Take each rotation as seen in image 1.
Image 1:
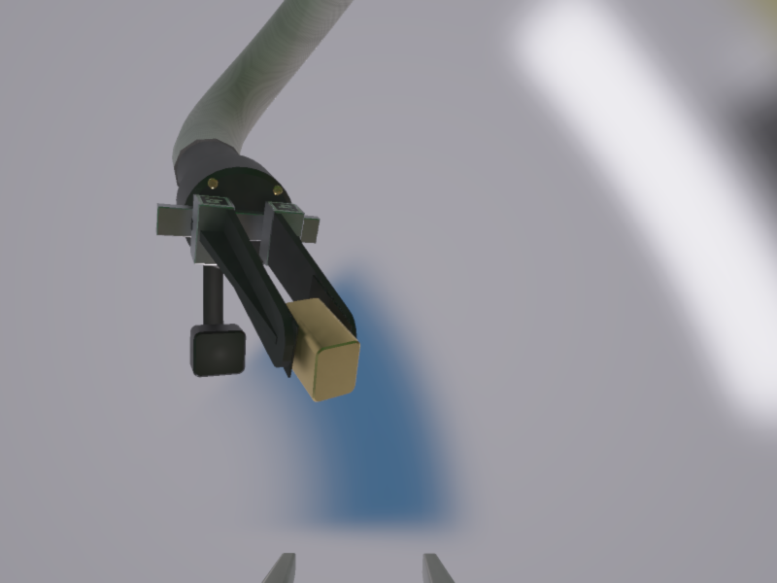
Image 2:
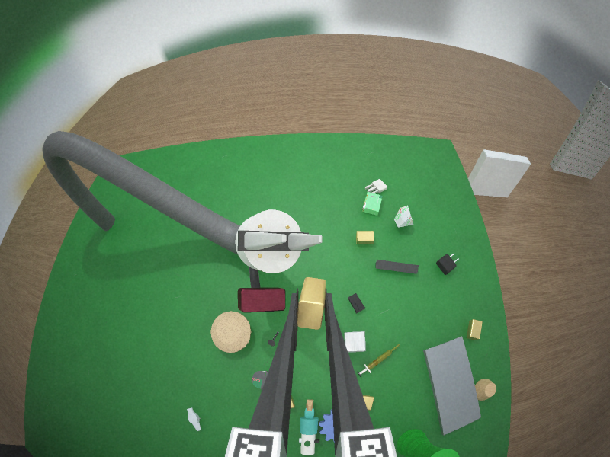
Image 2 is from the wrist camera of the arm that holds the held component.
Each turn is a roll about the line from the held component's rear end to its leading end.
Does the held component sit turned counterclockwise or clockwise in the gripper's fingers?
counterclockwise

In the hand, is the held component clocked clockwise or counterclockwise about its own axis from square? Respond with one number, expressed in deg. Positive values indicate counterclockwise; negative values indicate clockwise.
6
